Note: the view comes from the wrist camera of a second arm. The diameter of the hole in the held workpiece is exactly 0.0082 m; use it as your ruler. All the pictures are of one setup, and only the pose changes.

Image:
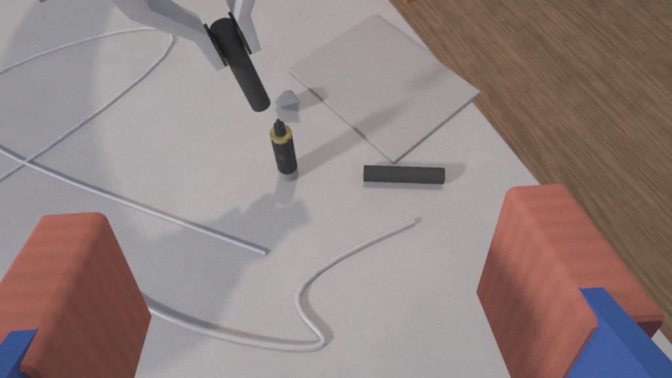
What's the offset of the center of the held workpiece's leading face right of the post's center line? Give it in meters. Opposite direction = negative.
-0.0077
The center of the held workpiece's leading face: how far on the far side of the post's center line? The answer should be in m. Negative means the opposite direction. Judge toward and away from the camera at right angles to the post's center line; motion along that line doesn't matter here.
+0.0059
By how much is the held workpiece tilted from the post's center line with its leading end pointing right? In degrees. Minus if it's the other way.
+10
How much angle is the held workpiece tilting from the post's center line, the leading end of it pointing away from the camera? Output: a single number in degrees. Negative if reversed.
-6
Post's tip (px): (277, 120)

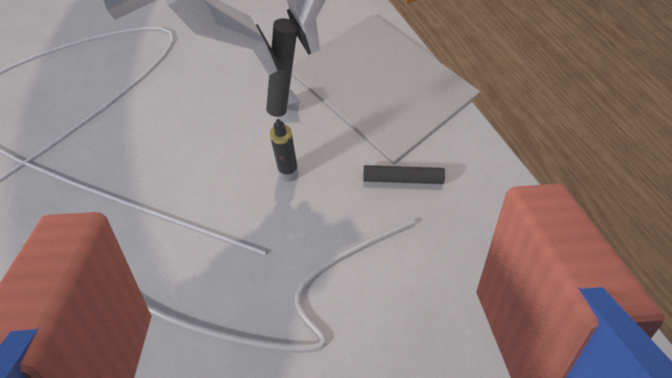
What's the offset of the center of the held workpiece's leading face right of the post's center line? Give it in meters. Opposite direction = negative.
+0.0003
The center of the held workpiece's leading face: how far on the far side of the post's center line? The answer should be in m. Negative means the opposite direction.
-0.0015
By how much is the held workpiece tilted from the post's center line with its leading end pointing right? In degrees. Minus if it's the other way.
-13
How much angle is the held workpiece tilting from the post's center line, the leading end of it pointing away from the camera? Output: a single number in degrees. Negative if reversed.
-4
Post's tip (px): (277, 120)
